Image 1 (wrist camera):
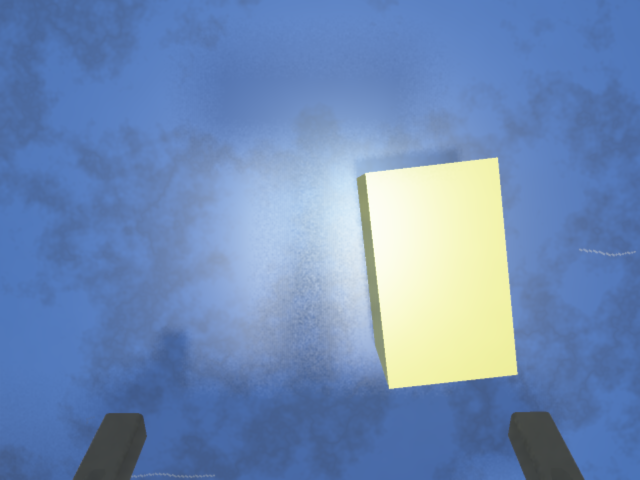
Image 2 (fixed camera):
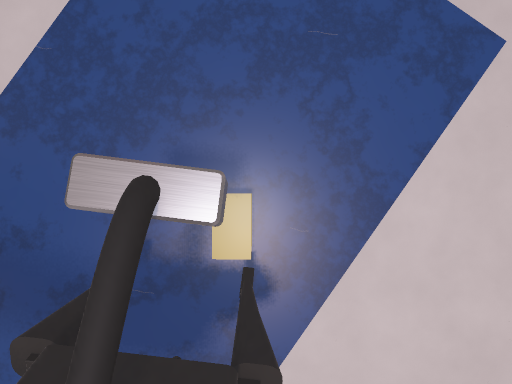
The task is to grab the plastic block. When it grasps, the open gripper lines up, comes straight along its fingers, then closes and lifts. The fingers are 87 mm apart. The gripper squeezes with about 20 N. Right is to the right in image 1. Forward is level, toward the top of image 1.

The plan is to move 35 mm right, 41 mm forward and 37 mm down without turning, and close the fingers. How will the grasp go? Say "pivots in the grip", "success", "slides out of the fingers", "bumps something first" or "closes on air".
success

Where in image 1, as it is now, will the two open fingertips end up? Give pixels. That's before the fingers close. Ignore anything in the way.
[297, 242] and [587, 240]

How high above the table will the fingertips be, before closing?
15 mm

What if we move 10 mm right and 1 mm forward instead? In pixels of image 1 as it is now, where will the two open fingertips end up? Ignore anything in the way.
[188, 421] and [552, 420]

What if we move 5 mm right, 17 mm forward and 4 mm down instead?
[169, 352] and [526, 350]

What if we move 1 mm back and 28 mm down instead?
[177, 389] and [477, 388]
